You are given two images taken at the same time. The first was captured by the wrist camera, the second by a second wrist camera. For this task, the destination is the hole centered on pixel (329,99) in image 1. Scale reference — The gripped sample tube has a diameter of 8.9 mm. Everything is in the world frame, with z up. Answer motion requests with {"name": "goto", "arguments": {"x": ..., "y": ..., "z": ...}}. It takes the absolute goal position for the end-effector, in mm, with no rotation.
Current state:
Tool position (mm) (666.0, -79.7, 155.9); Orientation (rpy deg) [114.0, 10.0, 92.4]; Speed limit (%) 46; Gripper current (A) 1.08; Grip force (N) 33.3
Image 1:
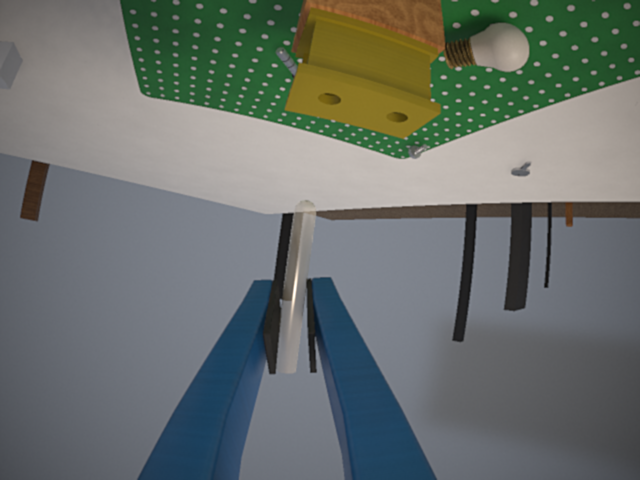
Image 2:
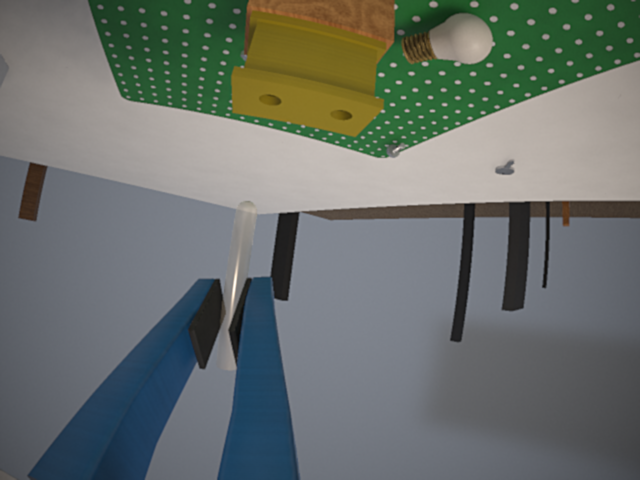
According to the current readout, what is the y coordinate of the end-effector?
-79.7
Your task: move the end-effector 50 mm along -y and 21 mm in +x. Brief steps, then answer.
Now at (666.0, -79.7, 155.9)
Move by (21.0, -50.0, 0.0)
x: 666.0 + 21.0 = 687.0
y: -79.7 - 50.0 = -129.7
z: 155.9 + 0.0 = 155.9
Answer: {"name": "goto", "arguments": {"x": 687.0, "y": -129.7, "z": 155.9}}
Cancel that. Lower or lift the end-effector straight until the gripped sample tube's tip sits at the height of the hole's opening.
{"name": "goto", "arguments": {"x": 666.0, "y": -79.7, "z": 114.4}}
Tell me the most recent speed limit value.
46%
